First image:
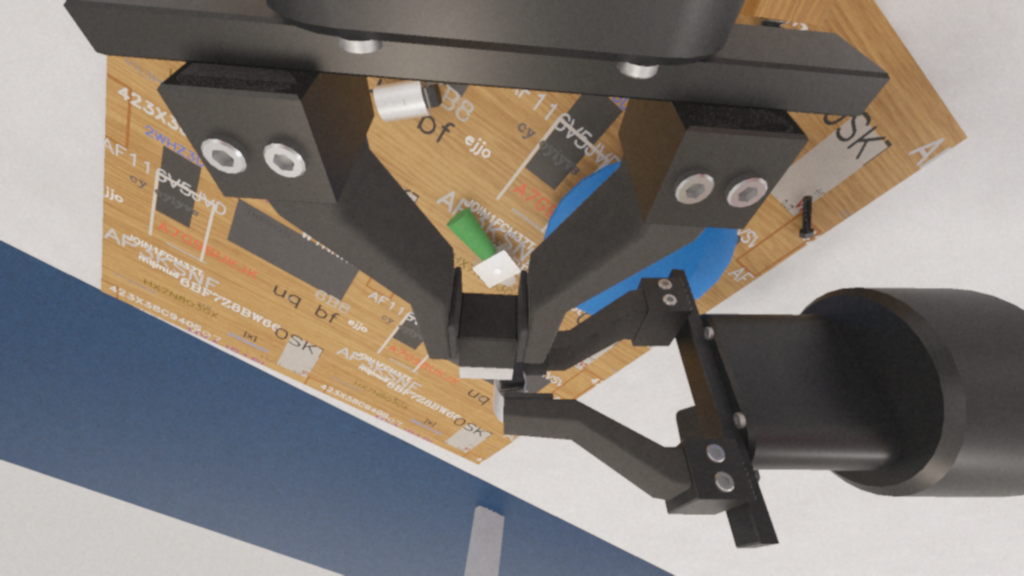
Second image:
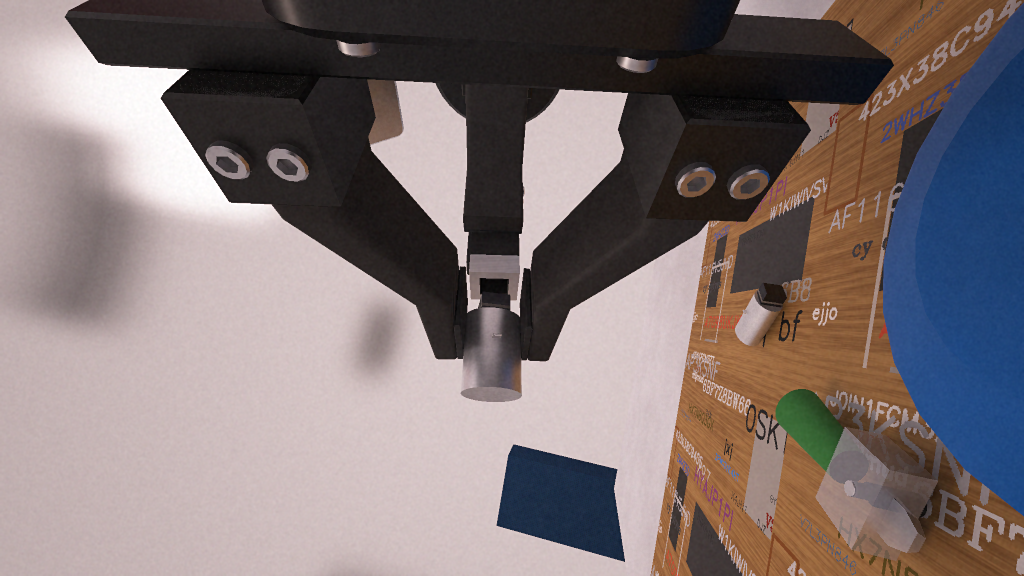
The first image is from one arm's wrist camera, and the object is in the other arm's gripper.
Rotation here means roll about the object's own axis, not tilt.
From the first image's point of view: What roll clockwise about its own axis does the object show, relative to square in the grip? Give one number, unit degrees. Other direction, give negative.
-10

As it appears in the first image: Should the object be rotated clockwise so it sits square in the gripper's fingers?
Yes

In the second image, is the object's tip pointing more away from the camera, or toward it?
Away

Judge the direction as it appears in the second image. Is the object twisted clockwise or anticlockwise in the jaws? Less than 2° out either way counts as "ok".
Clockwise

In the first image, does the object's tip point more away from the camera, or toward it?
Toward
